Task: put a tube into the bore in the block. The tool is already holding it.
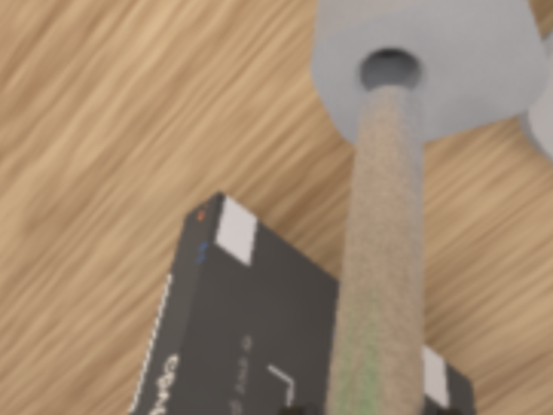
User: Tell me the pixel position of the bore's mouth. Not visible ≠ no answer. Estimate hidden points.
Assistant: [390, 77]
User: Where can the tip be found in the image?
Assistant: [391, 110]
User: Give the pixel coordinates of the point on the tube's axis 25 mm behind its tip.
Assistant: [387, 187]
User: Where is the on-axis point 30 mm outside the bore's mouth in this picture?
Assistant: [394, 160]
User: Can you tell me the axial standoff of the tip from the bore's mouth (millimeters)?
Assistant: 11.2
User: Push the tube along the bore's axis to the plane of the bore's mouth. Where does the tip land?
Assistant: [390, 82]
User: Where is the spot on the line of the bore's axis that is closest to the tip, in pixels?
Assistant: [391, 105]
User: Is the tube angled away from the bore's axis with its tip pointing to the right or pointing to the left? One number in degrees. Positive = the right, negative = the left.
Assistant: 4
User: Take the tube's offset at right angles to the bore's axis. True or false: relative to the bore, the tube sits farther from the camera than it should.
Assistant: True
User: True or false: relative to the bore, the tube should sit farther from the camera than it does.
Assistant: False
